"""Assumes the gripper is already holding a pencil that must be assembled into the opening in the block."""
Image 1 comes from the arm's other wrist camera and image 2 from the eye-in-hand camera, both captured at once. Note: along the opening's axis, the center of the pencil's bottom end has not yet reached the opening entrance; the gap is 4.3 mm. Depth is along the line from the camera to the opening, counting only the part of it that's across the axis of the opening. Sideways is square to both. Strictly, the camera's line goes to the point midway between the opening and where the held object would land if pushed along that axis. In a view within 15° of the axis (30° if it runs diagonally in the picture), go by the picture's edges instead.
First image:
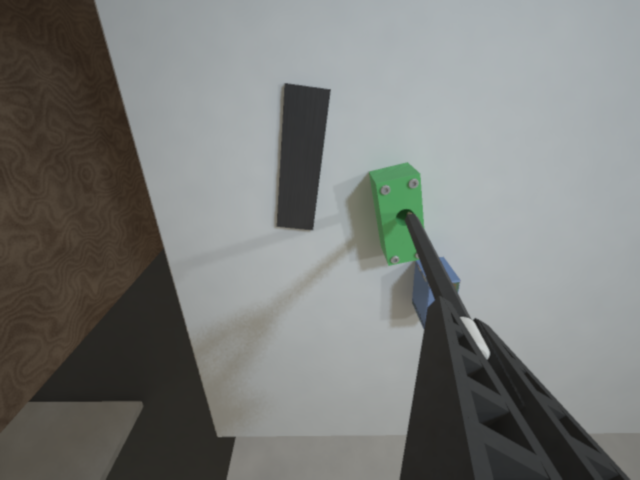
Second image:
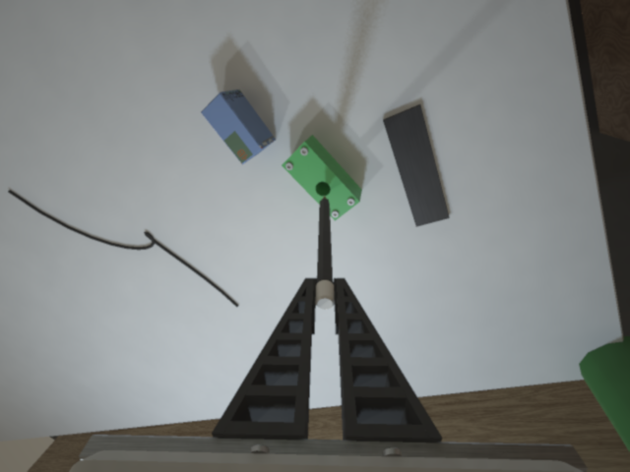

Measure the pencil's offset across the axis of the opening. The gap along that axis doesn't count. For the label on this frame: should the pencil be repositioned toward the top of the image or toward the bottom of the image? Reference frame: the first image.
Bottom
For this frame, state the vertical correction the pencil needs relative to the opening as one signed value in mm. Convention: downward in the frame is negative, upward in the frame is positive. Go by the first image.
-5.6 mm
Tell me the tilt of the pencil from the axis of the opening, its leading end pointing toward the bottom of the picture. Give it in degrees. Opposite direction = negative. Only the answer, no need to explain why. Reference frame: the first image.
+5
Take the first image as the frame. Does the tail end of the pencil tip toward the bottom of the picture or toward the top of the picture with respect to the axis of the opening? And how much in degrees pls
5° up
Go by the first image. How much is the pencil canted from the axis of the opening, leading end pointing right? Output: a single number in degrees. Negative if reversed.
+9
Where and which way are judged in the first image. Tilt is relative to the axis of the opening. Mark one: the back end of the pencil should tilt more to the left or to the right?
right
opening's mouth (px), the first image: (405, 217)
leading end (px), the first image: (408, 212)
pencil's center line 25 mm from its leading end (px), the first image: (414, 225)
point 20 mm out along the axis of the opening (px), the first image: (413, 230)
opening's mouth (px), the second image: (322, 189)
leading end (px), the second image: (324, 196)
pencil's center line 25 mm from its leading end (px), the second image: (324, 208)
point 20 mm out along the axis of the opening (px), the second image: (318, 197)
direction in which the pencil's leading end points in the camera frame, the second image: [0.03, -0.51, 0.86]
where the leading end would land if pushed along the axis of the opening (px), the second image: (325, 194)
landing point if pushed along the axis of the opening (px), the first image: (406, 210)
